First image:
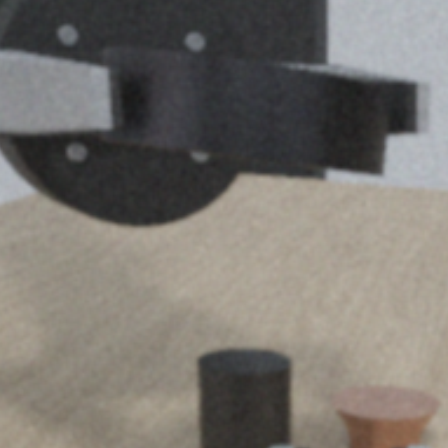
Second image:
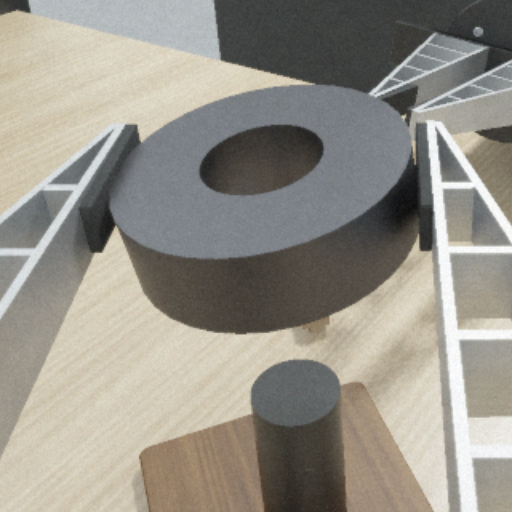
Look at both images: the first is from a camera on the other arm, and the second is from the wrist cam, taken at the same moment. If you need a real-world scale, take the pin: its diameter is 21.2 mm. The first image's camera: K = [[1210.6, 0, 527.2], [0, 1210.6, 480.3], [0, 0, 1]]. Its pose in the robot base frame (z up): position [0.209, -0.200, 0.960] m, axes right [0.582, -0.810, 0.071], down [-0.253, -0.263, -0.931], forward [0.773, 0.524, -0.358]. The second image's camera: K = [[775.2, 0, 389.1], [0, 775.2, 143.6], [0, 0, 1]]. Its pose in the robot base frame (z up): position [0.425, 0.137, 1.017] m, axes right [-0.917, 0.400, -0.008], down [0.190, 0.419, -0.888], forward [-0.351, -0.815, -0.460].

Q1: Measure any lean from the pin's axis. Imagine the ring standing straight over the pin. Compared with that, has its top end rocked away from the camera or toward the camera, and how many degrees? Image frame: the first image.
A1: Away from the camera, 7 degrees.

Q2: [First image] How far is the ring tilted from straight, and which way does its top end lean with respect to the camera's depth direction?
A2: 7 degrees, top end away from the camera

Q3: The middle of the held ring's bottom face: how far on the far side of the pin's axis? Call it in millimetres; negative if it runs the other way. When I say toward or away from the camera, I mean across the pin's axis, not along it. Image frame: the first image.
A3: -0.6

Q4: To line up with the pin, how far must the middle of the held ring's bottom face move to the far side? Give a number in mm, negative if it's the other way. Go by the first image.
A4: +0.6

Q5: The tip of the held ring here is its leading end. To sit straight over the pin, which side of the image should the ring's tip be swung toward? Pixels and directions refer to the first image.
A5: Right
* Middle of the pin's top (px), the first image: [244, 360]
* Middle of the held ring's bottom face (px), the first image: [245, 159]
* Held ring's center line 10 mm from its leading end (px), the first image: [249, 110]
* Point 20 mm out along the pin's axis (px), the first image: [243, 273]
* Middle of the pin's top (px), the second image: [295, 390]
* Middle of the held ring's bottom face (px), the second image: [280, 228]
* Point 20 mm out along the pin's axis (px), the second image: [289, 324]
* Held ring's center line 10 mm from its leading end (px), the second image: [270, 190]
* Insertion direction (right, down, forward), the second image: [0.01, 0.89, 0.46]
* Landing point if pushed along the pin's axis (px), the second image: [294, 388]
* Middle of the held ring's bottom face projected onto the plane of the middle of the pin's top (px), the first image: [248, 361]

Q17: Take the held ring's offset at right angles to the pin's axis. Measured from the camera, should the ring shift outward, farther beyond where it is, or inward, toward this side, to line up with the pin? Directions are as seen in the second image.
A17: Inward

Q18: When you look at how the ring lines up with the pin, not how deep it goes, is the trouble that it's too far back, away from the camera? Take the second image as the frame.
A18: Yes
